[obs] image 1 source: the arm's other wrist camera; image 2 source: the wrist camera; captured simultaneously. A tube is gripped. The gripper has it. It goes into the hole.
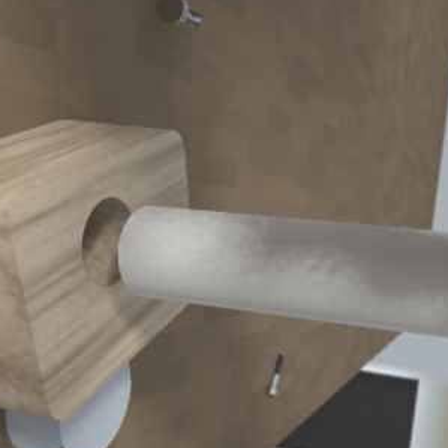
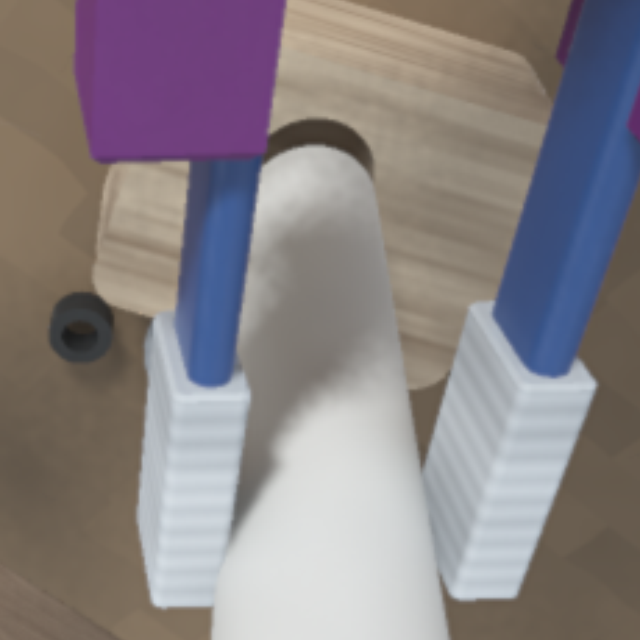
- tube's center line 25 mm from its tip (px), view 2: (310,265)
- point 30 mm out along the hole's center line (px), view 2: (320,256)
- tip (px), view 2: (308,210)
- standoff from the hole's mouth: 11.5 mm
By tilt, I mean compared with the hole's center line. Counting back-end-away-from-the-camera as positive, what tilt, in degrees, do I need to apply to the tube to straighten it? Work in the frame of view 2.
6 degrees
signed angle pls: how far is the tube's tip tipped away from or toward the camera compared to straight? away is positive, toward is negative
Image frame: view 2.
+6°
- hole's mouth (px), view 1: (110,242)
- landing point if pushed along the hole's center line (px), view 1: (109,246)
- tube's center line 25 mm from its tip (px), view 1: (231,260)
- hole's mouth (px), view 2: (308,179)
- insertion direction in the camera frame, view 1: [-0.97, -0.14, 0.19]
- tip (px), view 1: (147,251)
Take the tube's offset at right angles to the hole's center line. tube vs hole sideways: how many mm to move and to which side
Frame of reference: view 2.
0.9 mm, right
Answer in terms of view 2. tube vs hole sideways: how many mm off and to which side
0.9 mm, left
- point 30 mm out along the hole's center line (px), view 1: (212,256)
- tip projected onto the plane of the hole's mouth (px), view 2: (304,182)
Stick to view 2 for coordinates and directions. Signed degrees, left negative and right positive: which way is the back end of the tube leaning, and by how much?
-2°
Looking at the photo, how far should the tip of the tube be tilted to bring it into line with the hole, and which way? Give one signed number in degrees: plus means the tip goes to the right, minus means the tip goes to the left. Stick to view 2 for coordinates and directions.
-2°
